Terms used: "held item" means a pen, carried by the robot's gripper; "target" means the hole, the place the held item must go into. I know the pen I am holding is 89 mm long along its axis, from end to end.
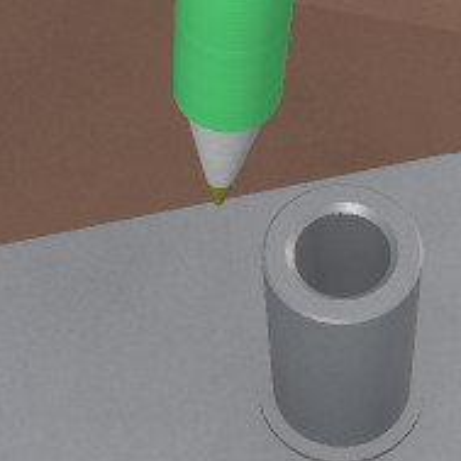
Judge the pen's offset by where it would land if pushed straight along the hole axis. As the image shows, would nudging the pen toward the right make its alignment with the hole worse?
No
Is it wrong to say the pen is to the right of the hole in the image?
Yes
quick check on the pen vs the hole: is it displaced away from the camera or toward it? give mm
toward the camera, 6.8 mm
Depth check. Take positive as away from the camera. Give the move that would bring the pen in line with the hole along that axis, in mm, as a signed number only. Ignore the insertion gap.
+6.8
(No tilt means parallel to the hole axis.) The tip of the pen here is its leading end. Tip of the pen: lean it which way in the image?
Right
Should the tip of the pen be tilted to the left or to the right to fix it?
The tip should be tilted to the right.
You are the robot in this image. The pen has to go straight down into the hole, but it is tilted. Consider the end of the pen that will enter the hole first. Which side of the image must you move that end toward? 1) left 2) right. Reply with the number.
2
